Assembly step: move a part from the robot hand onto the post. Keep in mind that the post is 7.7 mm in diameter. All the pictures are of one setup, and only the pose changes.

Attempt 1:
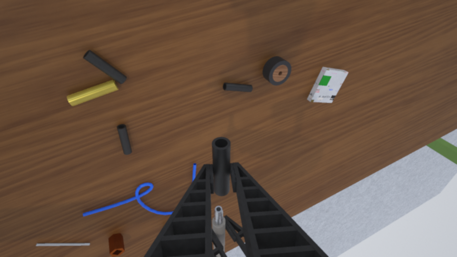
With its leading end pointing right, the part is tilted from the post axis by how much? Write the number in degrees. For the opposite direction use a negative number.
0.4
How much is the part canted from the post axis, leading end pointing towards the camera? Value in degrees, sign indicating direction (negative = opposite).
6.1
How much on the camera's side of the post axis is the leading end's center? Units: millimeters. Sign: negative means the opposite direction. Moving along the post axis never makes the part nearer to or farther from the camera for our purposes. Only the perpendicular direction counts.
-2
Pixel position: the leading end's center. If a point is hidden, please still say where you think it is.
(221, 189)

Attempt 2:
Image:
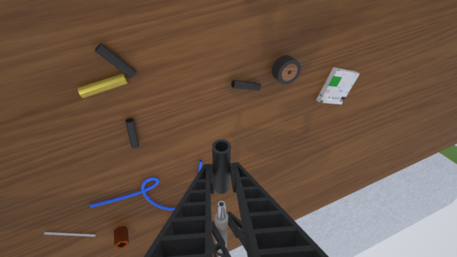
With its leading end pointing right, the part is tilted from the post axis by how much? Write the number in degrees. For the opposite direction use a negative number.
0.0
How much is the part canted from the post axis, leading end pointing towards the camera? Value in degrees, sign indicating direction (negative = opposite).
0.0
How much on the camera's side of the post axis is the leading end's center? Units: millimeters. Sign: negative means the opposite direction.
-2
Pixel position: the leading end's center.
(221, 187)

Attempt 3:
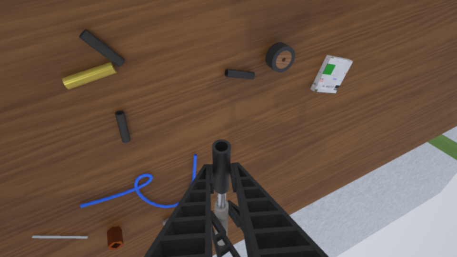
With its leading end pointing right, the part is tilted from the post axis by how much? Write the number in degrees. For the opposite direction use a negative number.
0.0
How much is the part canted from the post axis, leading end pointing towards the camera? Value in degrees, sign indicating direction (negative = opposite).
0.0
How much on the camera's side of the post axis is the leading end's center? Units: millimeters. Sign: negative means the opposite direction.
0
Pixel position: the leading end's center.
(221, 187)

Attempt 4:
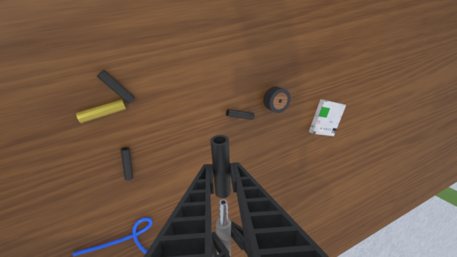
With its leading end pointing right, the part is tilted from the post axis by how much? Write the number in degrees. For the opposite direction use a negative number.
1.8
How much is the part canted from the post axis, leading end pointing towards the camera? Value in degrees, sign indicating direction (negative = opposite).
-2.7
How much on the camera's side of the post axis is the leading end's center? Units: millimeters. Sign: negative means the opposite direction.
0
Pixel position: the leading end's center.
(222, 192)

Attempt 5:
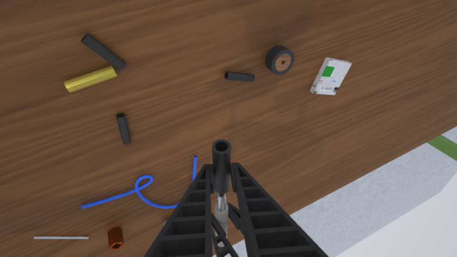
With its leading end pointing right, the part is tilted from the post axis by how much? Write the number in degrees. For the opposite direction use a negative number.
0.1
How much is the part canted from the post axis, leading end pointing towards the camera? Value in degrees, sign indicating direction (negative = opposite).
0.1
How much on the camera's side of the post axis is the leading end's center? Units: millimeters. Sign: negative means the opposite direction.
0
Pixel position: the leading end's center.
(221, 187)
